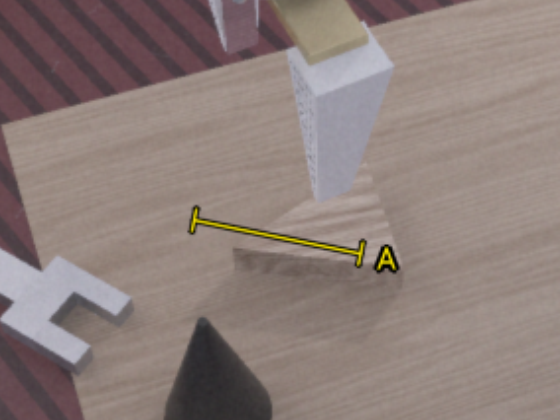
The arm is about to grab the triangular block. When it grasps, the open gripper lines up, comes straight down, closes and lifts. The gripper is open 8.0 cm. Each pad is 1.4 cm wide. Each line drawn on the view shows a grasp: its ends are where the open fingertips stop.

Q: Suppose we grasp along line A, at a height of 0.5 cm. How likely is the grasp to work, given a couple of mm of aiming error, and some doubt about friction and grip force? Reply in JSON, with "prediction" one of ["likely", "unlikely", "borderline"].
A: {"prediction": "unlikely"}
